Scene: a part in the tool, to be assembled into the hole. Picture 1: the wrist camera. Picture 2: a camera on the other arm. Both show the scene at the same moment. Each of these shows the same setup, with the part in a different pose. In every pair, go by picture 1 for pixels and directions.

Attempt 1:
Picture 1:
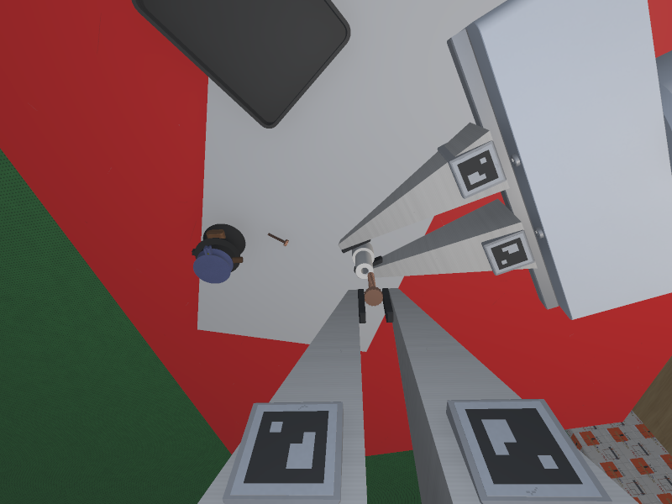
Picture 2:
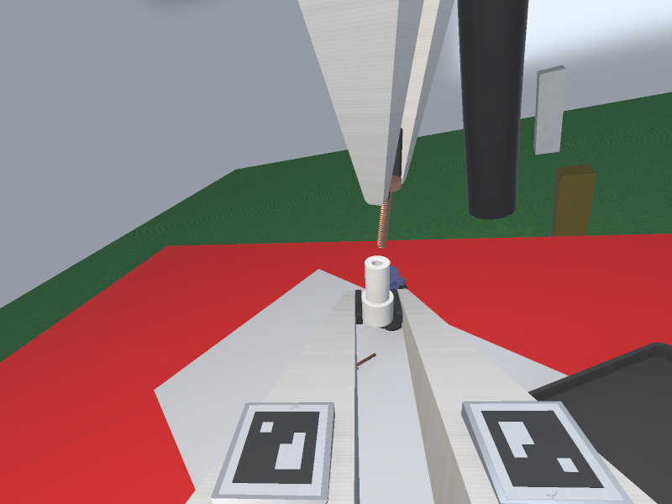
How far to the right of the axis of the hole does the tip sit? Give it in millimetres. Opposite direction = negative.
2.6
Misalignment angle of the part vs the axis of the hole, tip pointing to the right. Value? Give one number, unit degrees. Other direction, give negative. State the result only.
0.2
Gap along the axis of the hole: 8.2 mm

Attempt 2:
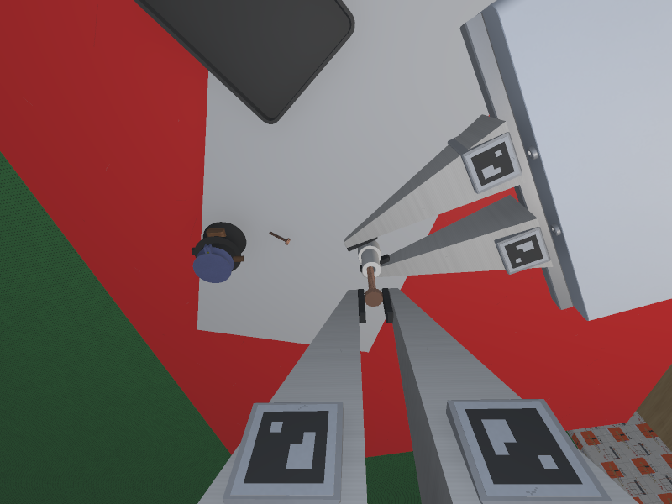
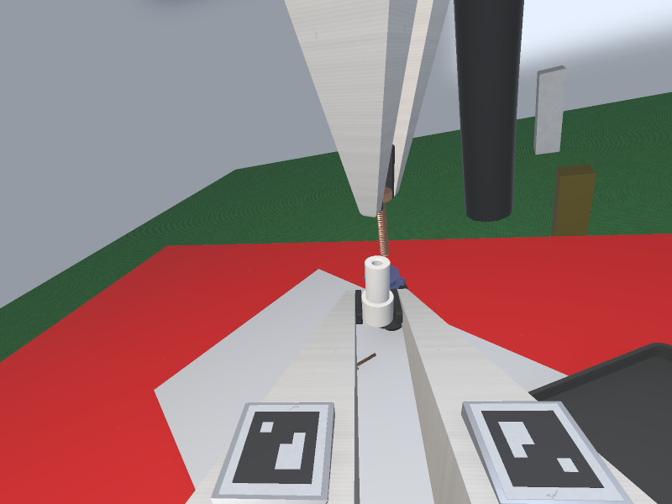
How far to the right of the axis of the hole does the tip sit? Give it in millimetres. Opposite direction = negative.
-0.6
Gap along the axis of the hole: 3.1 mm

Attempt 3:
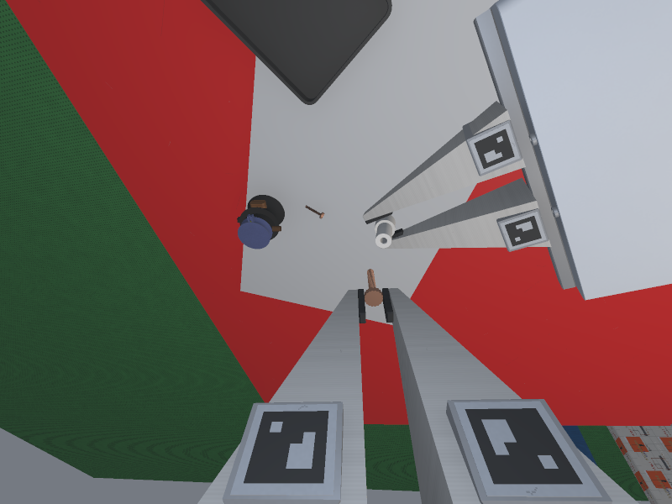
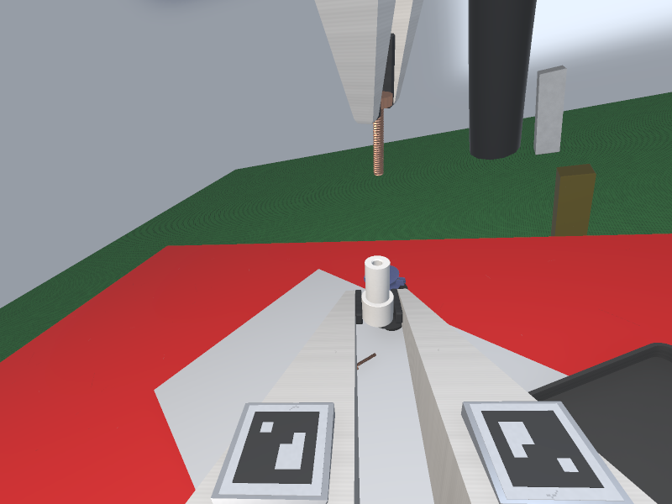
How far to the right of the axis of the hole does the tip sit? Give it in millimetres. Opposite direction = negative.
-4.1
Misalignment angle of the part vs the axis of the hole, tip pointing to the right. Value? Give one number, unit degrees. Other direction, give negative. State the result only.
-8.0
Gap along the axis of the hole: 28.5 mm
